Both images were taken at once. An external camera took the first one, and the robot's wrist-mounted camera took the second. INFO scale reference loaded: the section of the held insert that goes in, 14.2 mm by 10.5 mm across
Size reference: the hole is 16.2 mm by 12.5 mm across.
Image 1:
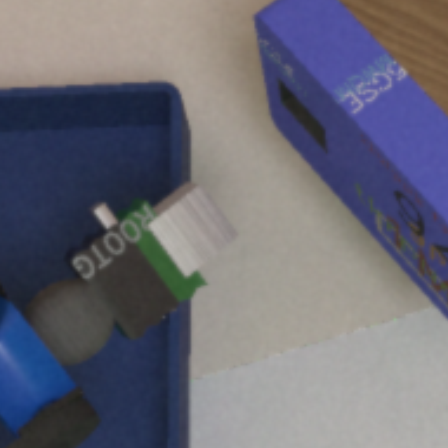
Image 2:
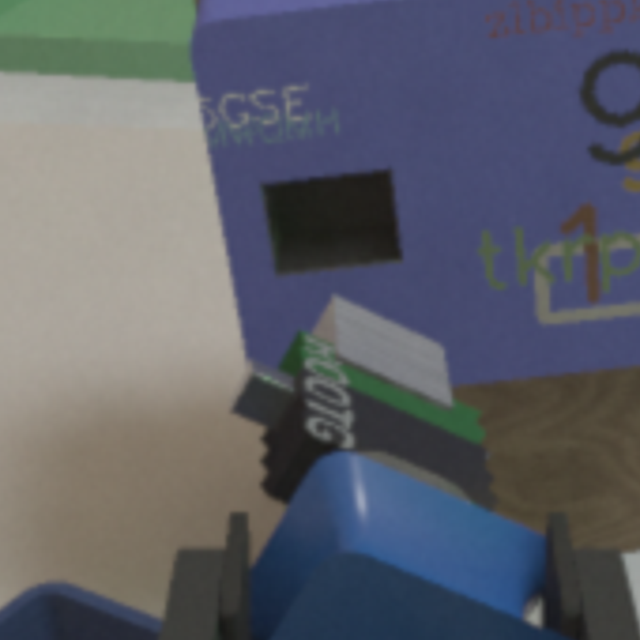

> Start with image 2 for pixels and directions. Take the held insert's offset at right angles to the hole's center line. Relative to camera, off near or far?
Far
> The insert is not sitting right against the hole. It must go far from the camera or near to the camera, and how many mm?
Near to the camera, by 4 mm.
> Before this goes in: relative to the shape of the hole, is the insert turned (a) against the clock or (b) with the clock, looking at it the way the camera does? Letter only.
b
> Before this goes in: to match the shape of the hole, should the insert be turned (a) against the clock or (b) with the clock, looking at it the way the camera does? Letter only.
a
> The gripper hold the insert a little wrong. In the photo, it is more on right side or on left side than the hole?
Right side
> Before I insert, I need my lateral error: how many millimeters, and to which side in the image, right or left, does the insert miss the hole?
4 mm, right
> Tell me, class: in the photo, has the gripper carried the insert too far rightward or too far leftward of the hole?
It has carried it too far rightward.
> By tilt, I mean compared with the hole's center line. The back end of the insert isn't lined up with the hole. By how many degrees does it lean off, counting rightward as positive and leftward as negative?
+2°
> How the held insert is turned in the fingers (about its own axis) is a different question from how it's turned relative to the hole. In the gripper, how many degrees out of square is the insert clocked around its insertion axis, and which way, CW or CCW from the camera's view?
28° CW
